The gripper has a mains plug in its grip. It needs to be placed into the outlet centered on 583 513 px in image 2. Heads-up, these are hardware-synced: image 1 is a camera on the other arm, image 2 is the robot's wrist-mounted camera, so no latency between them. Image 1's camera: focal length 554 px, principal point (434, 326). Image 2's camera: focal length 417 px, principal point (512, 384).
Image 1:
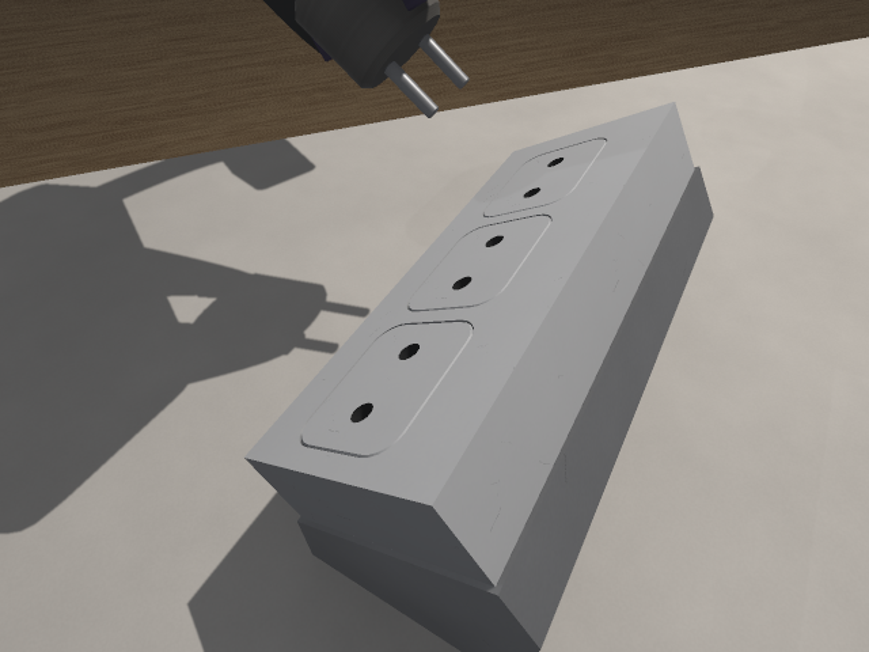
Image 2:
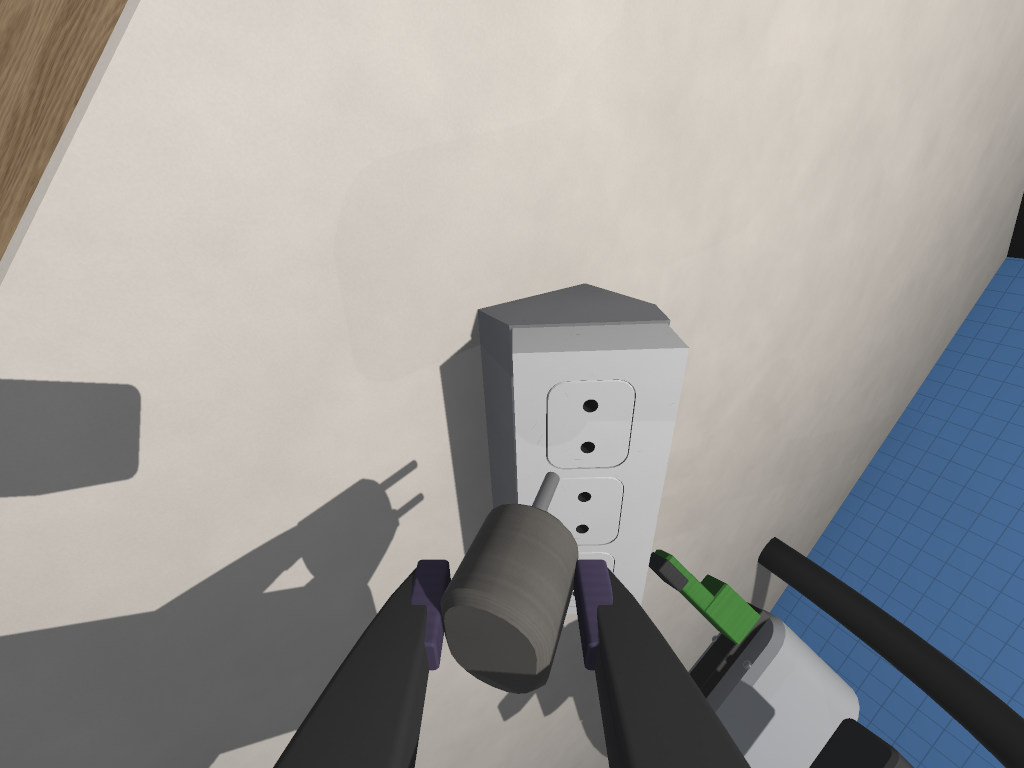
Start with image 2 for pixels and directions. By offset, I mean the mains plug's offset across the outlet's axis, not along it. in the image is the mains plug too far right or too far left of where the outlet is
too far left
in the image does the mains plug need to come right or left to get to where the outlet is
right
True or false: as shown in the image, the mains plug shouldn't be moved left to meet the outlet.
True
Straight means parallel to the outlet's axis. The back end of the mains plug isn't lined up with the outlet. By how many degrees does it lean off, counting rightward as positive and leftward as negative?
-21°
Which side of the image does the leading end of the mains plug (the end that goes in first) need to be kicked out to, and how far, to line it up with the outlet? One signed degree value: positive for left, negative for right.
21°
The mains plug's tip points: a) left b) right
b
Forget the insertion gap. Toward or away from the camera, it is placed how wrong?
Too much toward the camera
